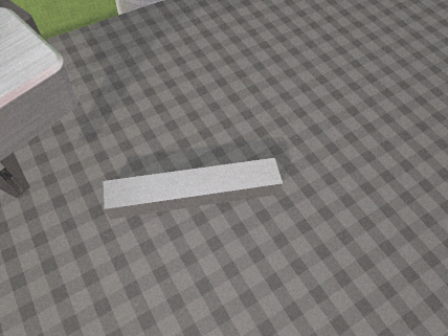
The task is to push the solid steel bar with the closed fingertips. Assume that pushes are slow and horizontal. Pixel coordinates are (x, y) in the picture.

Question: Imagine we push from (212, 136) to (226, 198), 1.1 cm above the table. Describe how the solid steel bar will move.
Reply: It slides, and turns clockwise by about 25° (seen from above).
